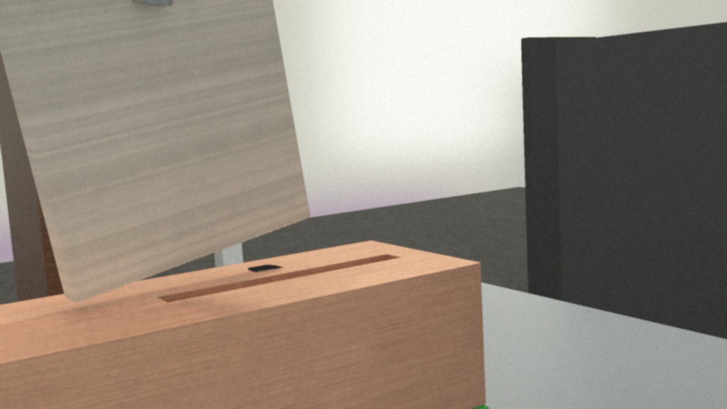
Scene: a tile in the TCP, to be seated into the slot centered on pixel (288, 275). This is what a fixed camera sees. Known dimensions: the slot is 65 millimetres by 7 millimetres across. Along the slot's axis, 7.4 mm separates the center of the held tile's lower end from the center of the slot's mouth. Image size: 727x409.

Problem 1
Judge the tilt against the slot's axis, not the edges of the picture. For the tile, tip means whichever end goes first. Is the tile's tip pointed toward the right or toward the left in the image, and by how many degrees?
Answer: Toward the right, 7°
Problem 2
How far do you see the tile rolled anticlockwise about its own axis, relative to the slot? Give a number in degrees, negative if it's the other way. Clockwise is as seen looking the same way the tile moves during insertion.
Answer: 7
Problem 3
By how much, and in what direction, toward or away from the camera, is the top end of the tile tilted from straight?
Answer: 7° toward the camera
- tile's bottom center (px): (199, 254)
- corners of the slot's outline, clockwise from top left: (156, 297), (387, 254), (402, 257), (167, 302)
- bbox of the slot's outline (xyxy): [156, 254, 402, 302]
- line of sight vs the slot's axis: 78 deg
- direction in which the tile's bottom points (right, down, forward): [0.15, 0.96, 0.26]
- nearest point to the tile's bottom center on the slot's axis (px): (286, 246)
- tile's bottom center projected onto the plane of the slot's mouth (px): (201, 283)
